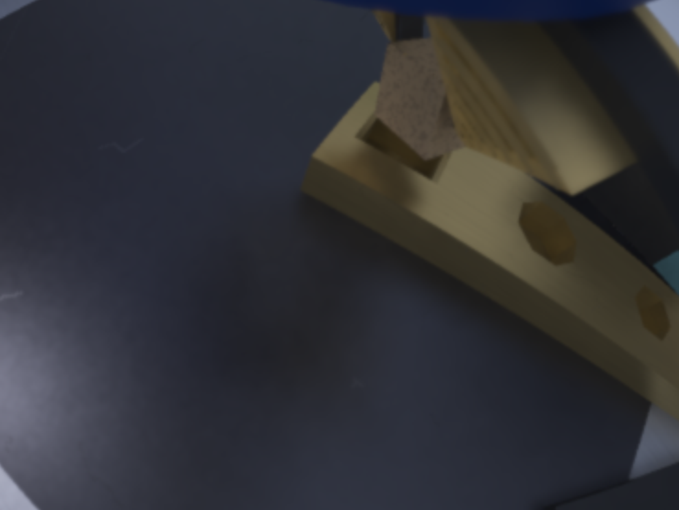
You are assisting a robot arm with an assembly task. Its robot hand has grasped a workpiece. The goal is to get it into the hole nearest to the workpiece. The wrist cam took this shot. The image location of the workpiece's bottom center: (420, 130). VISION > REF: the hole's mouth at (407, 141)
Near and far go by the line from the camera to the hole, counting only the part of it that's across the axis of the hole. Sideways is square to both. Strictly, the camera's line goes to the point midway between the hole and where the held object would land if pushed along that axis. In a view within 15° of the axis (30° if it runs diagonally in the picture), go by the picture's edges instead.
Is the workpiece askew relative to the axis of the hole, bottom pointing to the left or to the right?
Right
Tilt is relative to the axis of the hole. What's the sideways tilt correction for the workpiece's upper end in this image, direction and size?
Right, 14°
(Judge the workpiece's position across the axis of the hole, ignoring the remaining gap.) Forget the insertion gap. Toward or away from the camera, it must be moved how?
Away from the camera
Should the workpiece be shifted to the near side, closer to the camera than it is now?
No
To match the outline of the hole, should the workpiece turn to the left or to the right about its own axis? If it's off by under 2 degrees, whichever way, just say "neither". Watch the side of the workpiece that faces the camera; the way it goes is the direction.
Right
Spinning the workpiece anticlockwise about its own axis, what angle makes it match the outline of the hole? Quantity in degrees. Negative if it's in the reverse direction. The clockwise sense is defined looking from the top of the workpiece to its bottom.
34
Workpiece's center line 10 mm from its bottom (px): (429, 97)
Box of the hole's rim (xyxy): [361, 108, 448, 177]
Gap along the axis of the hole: 9.1 mm
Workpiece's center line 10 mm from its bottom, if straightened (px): (438, 102)
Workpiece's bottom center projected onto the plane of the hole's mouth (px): (406, 152)
